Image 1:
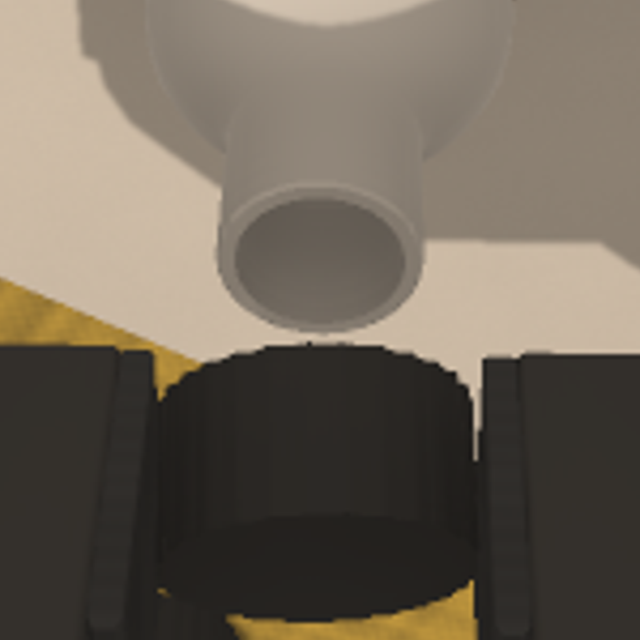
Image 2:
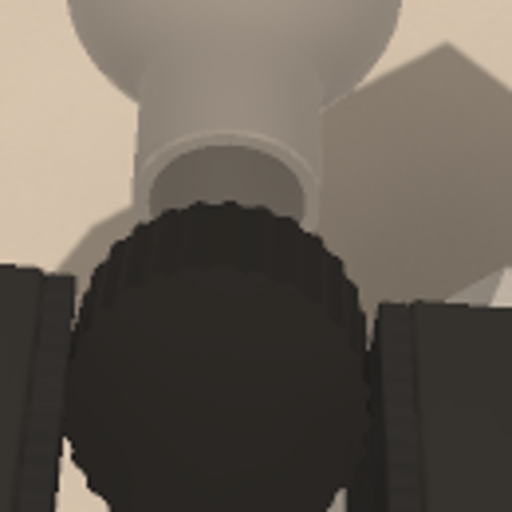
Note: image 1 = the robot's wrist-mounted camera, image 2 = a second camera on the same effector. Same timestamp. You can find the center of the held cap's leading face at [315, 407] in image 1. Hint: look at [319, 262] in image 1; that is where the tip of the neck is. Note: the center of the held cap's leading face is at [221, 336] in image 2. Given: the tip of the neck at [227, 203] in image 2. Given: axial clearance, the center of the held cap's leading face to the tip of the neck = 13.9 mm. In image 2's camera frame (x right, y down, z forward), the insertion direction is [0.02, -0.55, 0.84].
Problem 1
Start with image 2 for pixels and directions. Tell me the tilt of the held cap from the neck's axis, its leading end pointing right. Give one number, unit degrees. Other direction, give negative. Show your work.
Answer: Leading end at [221, 336]
10 mm back along its center line: [216, 402]
If it were straight, that would be at [218, 445]
The difference has a component of 3.7 px left
At about 14.5 px/mm, that's 3.7 / 14.5 = 0.3 mm
Its back end leans asin(0.3 / 10) = 2° that way, so its leading end points right
Final answer: 2

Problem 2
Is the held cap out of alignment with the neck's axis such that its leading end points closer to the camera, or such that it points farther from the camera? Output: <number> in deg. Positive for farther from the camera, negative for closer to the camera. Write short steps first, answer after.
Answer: If it were straight, the held cap would be seen about 47° from end-on
It's seen about 26° from end-on
Its back end leans 47 - 26 = 21° closer to the camera, so its leading end points farther from the camera
Final answer: 21

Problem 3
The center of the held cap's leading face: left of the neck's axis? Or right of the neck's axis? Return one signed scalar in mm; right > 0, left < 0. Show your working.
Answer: Leading end at [221, 336], neck at [227, 203]
Gap along the axis ≈ 13.9 mm
Pushed straight on, it lands at [226, 203]
Its miss has a component of 0.8 px left
Scale that way ≈ 12.72 px/mm
Offset = 0.8 / 12.72 = 0.1 mm
Final answer: -0.1
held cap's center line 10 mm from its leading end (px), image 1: [319, 553]
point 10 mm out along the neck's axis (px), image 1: [315, 364]
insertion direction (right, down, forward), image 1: [0.02, -0.55, 0.84]
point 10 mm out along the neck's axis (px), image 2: [224, 297]
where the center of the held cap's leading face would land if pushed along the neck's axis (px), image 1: [320, 262]
